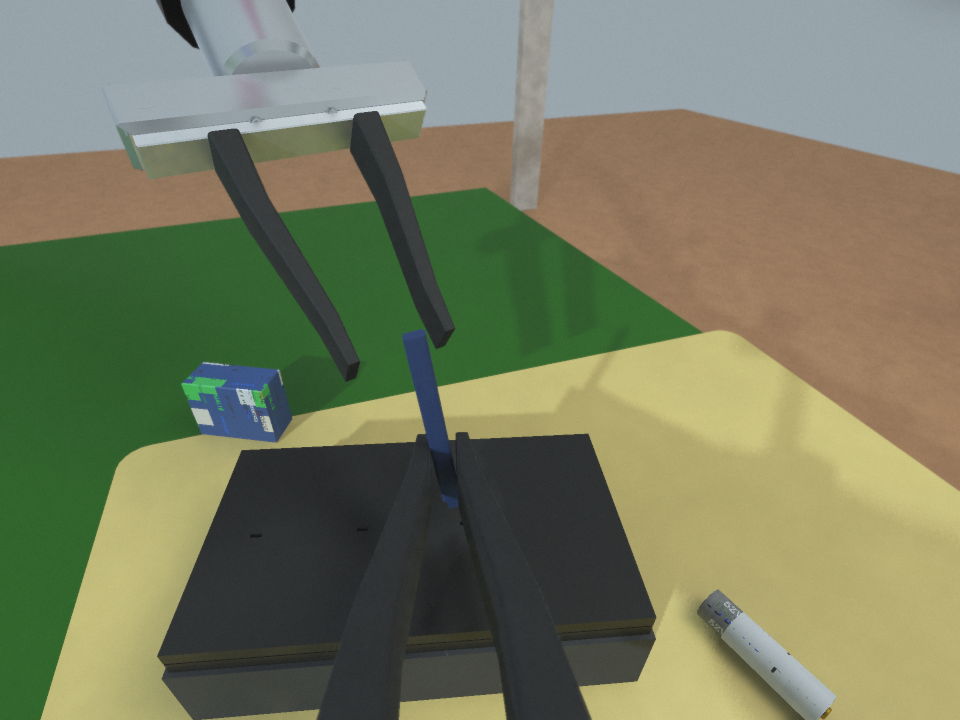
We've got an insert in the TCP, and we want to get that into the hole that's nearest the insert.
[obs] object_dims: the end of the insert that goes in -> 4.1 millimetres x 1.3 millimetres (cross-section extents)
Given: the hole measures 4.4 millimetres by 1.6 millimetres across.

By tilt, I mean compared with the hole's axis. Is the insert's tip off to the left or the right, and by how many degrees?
The right, 7.7°

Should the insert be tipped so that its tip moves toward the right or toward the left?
Its tip should move toward the left.

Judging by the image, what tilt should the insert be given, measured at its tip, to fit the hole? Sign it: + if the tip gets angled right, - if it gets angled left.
-7.7°

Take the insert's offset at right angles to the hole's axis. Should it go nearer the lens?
Yes

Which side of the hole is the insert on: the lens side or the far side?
the far side

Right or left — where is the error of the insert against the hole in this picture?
Left

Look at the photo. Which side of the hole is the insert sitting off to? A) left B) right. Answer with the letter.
A

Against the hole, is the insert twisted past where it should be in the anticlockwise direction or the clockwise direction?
anticlockwise

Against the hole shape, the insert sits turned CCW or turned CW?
CCW

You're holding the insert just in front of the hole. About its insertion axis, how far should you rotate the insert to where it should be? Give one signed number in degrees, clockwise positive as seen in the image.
+10.2°

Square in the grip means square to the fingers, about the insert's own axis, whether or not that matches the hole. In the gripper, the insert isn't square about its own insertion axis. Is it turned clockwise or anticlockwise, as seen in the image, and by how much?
anticlockwise, 10.2°

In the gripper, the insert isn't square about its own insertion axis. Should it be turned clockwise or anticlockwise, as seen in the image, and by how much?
clockwise, 10.2°
